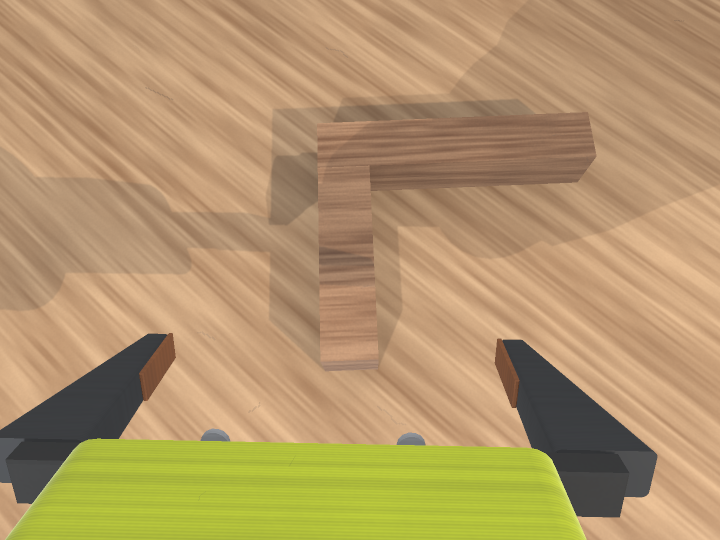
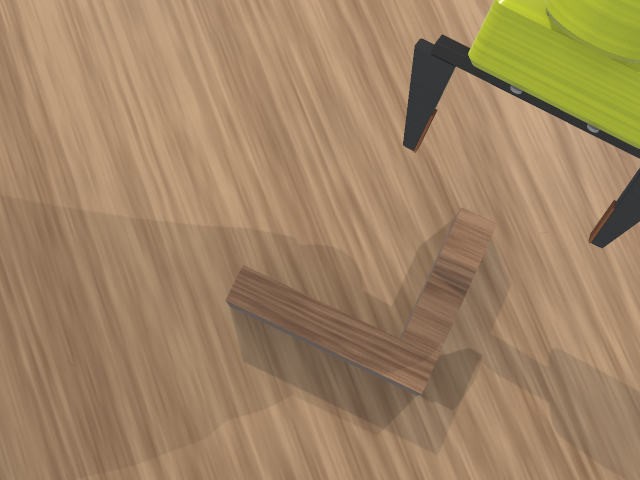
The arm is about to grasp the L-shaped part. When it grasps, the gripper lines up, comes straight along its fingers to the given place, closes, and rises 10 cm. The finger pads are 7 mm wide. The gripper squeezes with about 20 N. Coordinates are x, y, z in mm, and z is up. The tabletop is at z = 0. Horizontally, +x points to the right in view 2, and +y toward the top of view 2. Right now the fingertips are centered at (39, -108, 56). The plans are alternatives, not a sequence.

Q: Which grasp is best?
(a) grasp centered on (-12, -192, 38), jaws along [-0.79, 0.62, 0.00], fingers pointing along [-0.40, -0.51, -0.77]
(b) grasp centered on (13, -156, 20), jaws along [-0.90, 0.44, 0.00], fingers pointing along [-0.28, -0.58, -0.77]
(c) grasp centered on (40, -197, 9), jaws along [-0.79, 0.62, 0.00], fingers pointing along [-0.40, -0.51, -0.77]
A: (b)
